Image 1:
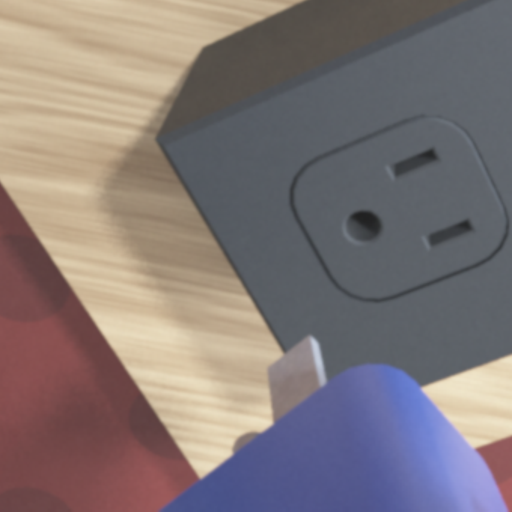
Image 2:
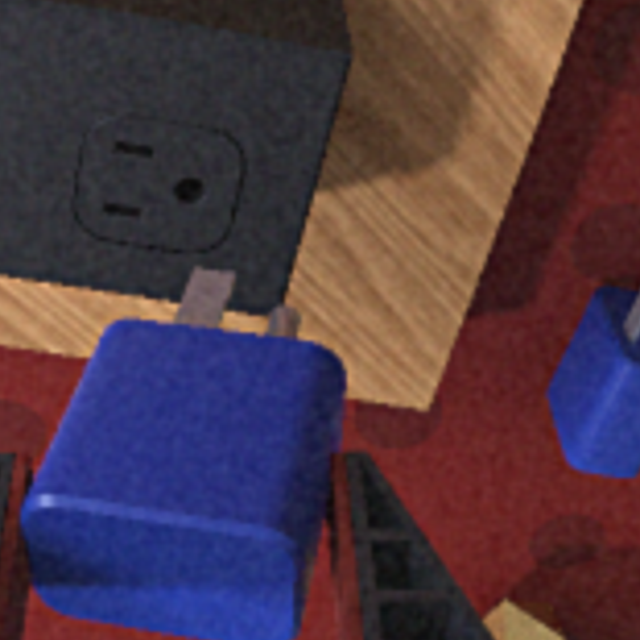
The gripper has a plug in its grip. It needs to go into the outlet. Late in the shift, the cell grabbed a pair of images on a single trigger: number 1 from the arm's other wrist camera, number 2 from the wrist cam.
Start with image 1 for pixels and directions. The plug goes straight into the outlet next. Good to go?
No. Swing the plug's rear end 9° to the left and 8° further from the camera, pivoting on its leading end. Twist it 11° clockwise, as seen from its rear end. Shift the plug 12.7 mm to the right and 8.8 mm nearer to the camera. Then guide it straight in.

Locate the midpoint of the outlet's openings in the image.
[399, 212]

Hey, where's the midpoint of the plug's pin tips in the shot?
[291, 417]

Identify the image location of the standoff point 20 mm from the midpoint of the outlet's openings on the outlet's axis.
[402, 288]

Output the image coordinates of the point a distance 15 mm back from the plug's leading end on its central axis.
[303, 498]

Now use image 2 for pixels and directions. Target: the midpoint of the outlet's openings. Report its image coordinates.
[158, 186]

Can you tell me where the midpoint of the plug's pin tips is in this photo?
[248, 311]

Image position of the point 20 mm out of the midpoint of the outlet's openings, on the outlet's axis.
[152, 250]

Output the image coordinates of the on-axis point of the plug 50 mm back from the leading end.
[169, 550]

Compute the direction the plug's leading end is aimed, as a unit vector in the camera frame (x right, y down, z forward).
[0.18, -0.66, 0.73]

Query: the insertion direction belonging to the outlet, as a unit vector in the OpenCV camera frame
[-0.03, -0.67, 0.74]

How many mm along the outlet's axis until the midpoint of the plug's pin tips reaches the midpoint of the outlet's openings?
34.9 mm

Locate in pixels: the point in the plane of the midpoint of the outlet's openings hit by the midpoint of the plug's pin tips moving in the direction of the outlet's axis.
[246, 191]

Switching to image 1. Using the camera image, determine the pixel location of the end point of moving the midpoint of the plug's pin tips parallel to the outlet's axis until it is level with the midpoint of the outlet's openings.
[311, 260]

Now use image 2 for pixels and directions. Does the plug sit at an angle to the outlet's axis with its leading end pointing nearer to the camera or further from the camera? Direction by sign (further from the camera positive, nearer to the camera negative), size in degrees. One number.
-1

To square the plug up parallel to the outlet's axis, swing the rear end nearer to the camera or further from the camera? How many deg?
nearer, 1°

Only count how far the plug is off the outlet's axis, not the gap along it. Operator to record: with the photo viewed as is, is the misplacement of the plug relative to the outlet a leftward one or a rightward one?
Rightward

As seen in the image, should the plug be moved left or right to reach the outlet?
Left
